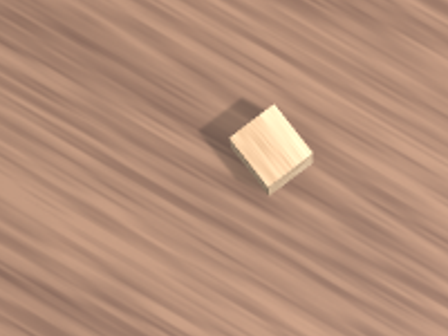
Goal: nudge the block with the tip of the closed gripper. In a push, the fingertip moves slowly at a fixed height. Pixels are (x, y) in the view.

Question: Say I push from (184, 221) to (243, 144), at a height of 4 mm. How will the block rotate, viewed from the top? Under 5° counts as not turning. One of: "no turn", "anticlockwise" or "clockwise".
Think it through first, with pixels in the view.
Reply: In the view, it goes mostly up.
The center of mass is at (271, 150).
The push's line passes left of the center of mass.
Pushing up, left of the center of mass, turns it clockwise.
Answer: clockwise
